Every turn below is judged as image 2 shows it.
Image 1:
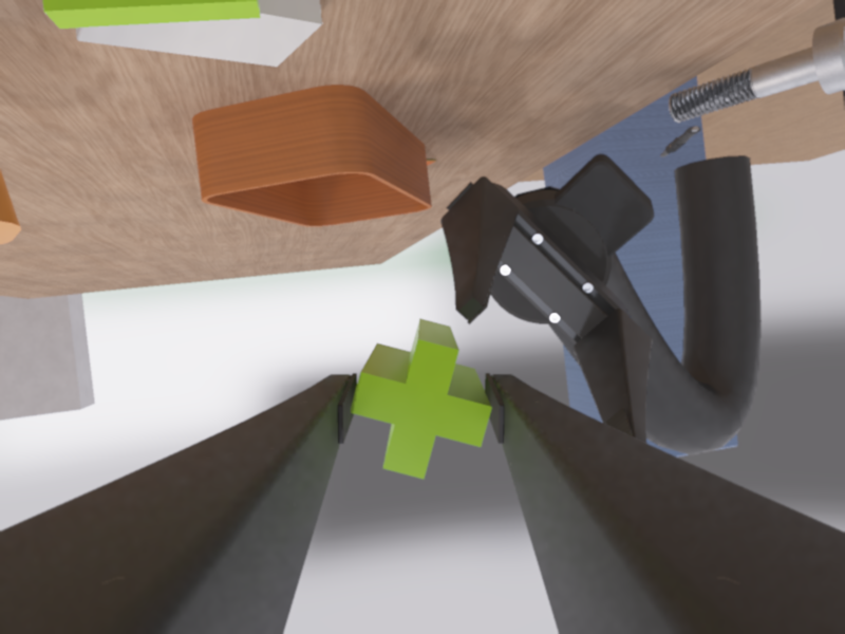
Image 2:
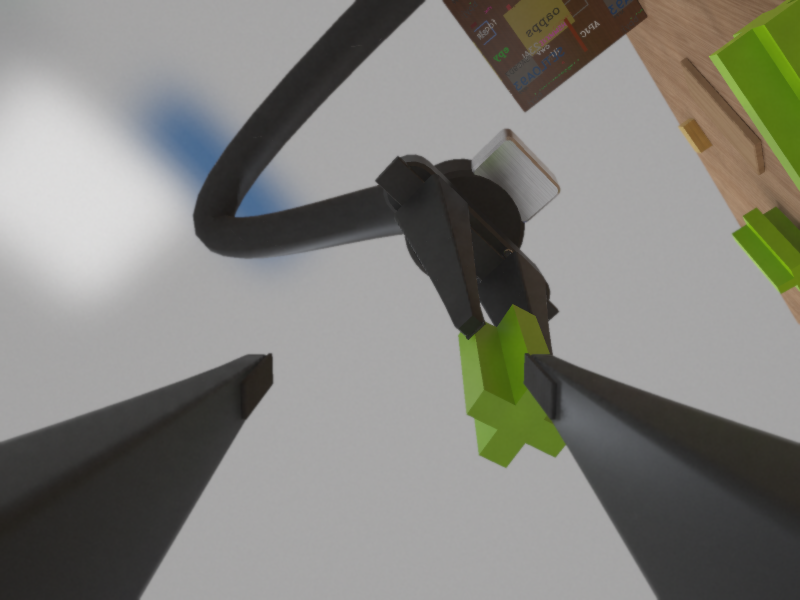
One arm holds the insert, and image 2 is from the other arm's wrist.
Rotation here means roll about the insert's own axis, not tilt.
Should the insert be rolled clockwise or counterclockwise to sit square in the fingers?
Clockwise
